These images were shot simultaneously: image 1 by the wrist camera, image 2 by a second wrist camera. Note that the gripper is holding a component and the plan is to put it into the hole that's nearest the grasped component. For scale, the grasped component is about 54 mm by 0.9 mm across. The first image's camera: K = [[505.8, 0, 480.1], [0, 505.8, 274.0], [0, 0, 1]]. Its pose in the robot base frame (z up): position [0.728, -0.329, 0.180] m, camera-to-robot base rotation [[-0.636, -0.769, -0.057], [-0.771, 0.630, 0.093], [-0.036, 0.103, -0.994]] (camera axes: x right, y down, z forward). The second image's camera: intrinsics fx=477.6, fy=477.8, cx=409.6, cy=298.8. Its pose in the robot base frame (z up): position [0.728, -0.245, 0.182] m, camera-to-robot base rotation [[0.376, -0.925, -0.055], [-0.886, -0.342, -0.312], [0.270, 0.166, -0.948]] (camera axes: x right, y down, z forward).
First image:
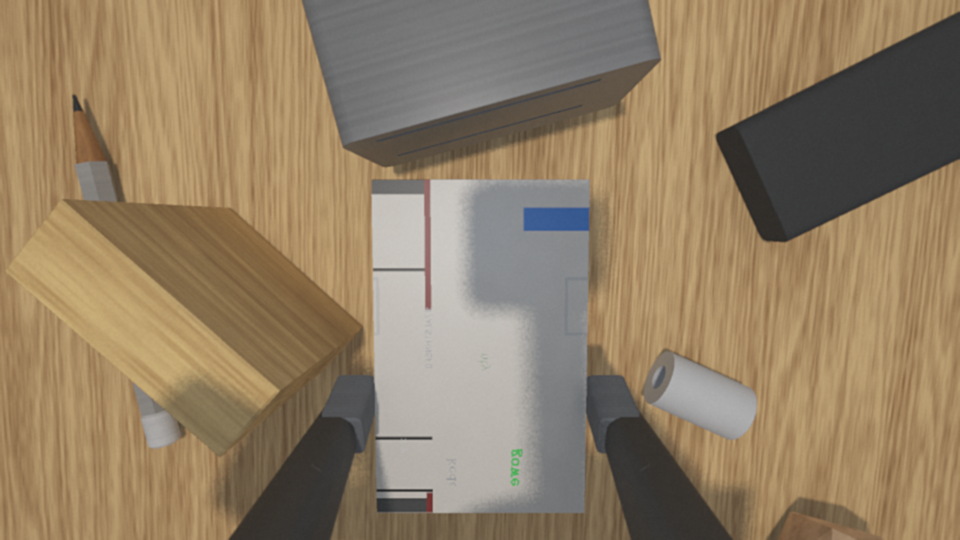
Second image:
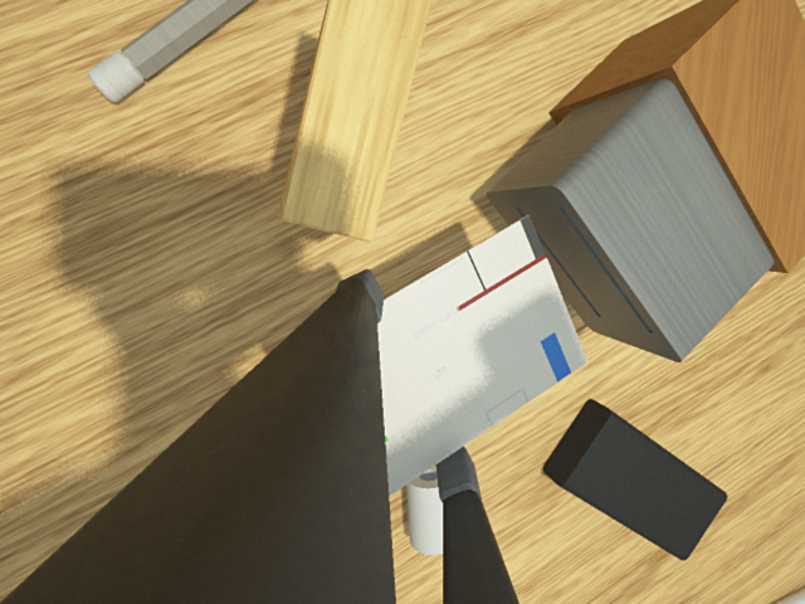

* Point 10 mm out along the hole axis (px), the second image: (586, 295)
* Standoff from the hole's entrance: 15 mm
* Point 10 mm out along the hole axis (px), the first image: (497, 152)
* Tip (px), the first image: (480, 179)
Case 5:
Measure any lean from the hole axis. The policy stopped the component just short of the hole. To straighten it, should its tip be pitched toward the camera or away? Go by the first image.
Its tip should be pitched toward the camera.
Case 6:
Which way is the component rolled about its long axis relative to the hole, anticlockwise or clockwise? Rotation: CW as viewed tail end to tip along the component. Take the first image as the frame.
Clockwise
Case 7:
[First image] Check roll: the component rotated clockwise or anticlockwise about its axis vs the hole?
Clockwise
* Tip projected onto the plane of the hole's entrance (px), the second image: (592, 259)
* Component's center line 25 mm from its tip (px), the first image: (480, 279)
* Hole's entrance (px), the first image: (486, 111)
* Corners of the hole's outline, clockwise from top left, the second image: (557, 206), (562, 206), (653, 333), (648, 331)
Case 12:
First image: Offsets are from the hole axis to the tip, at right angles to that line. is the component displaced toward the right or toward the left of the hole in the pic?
toward the left
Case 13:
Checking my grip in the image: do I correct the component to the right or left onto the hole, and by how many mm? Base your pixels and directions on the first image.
Right, 6 mm
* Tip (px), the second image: (560, 292)
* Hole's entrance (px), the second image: (608, 273)
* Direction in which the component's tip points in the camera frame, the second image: [0.85, -0.50, 0.18]
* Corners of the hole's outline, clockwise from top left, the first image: (375, 140), (600, 78), (599, 81), (378, 142)
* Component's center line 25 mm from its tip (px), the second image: (495, 333)
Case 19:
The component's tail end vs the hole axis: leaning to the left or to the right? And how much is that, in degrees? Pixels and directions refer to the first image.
14° left
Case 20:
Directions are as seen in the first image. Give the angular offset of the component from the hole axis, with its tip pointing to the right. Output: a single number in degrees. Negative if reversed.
14
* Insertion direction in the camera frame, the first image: [-0.25, -0.96, -0.09]
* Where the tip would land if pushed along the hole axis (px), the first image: (465, 119)
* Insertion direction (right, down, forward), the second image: [0.72, -0.69, 0.08]
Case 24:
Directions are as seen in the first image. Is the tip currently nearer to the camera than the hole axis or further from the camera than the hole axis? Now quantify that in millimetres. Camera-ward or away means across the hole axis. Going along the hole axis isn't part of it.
3 mm further
